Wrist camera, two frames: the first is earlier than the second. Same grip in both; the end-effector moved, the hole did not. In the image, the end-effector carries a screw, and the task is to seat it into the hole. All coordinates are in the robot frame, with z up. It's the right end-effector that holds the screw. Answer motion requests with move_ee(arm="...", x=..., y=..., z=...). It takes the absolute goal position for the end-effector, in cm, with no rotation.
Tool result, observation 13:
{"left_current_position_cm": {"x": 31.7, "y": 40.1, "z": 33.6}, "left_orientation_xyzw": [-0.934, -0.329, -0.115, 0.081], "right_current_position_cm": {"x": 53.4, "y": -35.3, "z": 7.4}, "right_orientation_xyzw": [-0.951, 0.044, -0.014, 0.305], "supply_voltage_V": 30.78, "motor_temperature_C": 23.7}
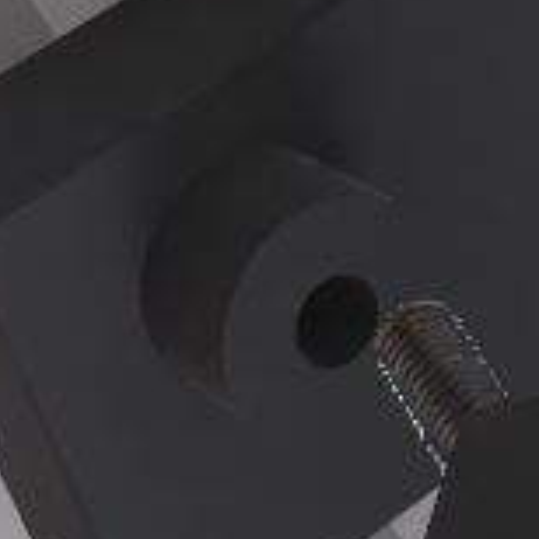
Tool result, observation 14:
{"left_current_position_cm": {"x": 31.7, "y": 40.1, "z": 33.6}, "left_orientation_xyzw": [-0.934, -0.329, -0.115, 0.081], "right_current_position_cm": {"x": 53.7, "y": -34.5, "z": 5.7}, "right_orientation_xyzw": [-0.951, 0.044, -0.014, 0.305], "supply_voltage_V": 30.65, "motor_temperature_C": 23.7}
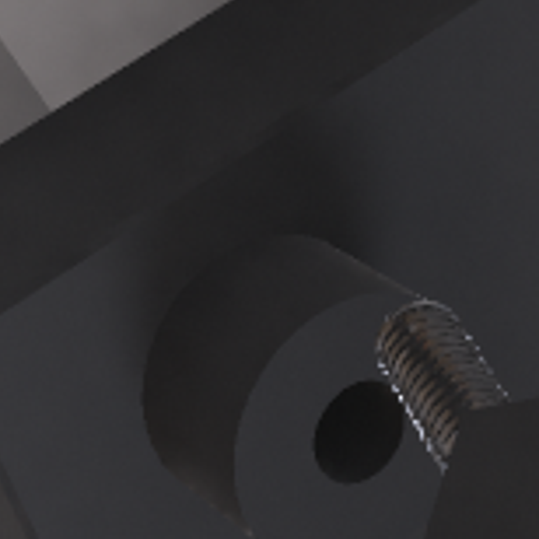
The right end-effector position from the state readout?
{"x": 53.7, "y": -34.5, "z": 5.7}
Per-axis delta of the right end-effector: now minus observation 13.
{"x": 0.3, "y": 0.8, "z": -1.7}
